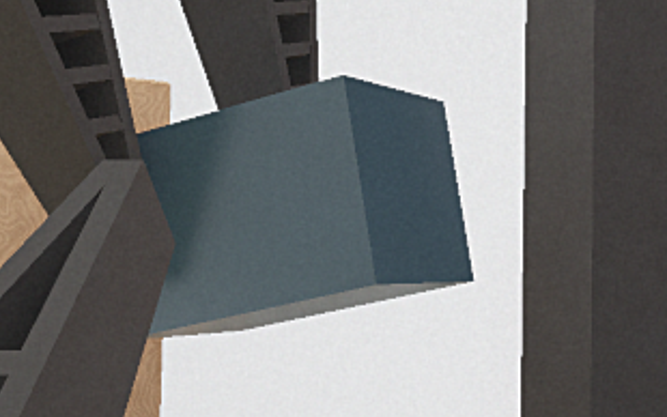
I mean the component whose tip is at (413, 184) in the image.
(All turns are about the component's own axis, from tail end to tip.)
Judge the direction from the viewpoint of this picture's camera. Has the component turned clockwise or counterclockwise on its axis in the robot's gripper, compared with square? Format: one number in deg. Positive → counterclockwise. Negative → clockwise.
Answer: -13
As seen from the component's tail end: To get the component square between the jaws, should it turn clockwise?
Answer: Yes
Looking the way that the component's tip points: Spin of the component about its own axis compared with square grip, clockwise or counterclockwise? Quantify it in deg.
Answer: Counterclockwise, 13°
